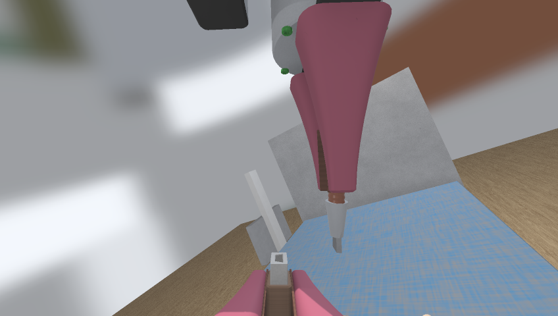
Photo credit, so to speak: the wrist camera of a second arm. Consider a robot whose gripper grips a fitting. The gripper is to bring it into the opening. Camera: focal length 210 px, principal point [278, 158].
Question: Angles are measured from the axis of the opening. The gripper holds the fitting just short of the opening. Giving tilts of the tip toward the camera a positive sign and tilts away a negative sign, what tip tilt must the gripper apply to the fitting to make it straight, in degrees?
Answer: +6.4°

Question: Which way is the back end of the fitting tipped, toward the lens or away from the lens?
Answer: Toward the lens

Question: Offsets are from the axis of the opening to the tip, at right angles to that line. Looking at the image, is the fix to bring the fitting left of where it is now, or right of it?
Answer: The fix is to bring it left.

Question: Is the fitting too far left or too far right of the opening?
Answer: right

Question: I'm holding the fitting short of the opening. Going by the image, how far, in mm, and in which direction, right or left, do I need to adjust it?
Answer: 27.0 mm, left

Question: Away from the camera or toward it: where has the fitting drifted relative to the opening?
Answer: Away from it

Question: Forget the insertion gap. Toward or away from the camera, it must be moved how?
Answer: Toward the camera
